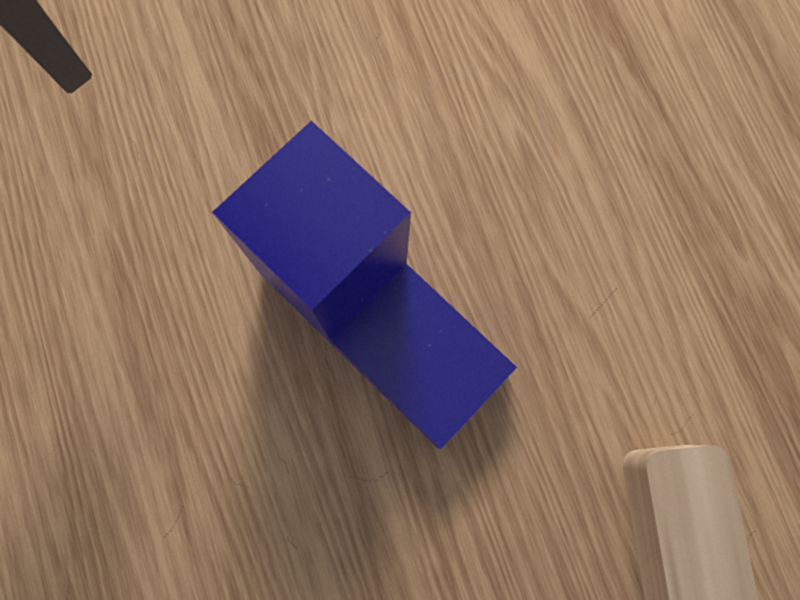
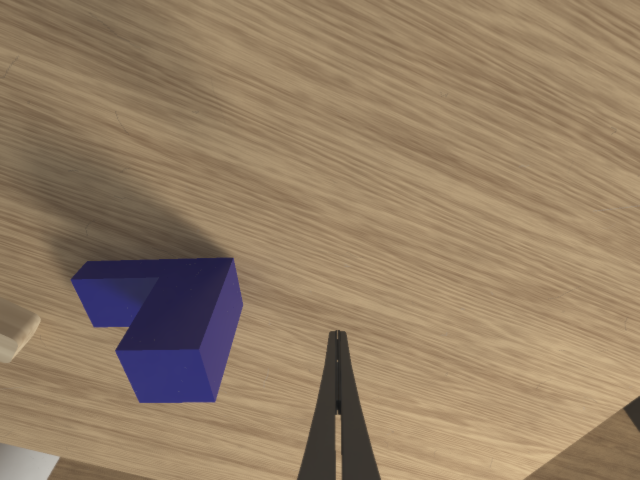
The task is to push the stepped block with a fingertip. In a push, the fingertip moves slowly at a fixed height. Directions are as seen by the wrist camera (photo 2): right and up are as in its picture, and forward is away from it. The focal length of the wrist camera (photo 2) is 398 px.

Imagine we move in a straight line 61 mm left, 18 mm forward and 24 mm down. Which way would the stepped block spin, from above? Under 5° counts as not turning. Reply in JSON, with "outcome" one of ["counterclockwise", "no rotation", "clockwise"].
{"outcome": "clockwise"}

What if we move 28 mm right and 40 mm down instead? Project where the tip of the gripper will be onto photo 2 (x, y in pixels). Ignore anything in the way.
(411, 443)

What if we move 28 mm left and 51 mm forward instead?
(277, 312)

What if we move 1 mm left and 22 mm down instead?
(335, 394)

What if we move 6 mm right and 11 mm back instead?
(355, 344)

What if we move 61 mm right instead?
(499, 336)

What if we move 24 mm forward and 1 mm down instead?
(335, 325)
